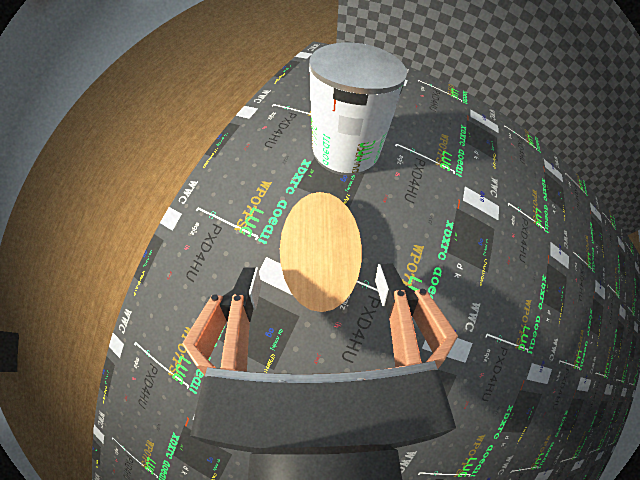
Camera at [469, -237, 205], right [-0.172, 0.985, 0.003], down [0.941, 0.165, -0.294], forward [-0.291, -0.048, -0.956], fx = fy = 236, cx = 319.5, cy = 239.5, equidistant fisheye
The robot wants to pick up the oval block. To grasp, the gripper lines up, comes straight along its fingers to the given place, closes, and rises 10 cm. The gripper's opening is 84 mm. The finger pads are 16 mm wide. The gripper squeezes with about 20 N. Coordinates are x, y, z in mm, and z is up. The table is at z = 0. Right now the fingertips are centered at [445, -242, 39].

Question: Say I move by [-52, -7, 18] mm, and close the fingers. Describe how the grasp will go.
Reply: The fingers miss it, and close on air.
